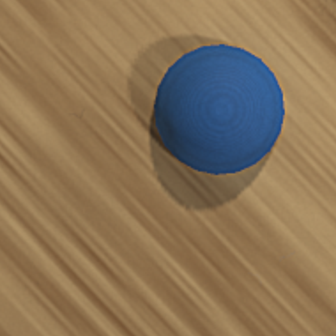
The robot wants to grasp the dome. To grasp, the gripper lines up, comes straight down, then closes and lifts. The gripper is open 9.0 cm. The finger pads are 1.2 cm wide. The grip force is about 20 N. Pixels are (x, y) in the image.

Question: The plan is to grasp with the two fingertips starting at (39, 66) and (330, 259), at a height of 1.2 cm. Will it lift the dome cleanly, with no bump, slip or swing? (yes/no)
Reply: no
